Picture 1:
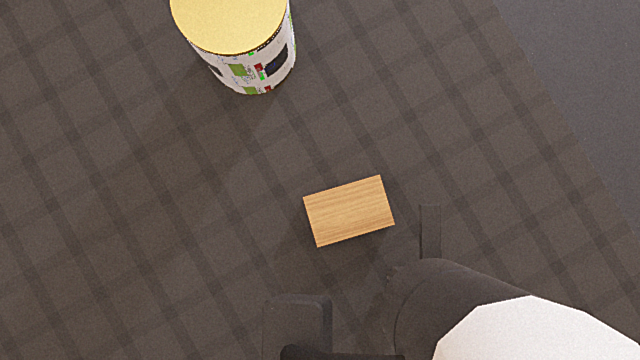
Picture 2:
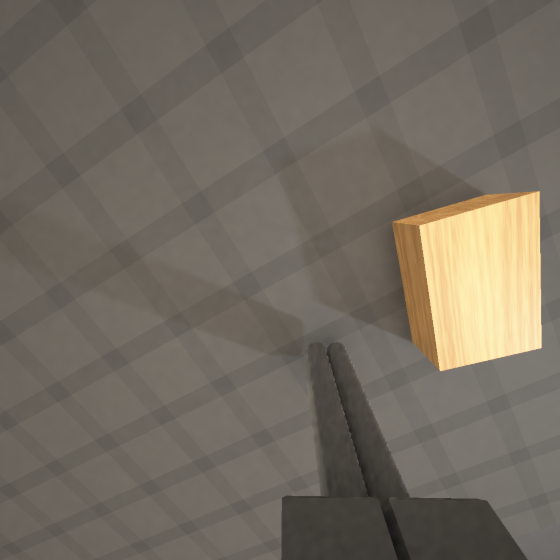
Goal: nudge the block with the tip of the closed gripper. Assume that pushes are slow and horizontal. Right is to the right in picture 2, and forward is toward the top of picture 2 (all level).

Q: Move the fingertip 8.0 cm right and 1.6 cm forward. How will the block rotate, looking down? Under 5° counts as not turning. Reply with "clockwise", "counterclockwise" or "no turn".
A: counterclockwise
